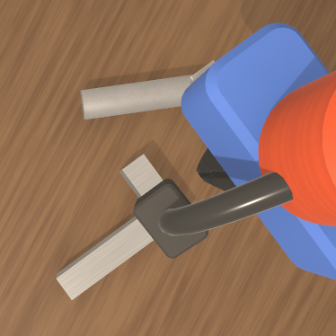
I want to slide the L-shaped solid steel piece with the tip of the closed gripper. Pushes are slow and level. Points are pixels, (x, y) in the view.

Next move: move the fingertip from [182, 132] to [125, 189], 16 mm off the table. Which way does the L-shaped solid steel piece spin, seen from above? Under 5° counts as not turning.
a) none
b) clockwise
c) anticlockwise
c
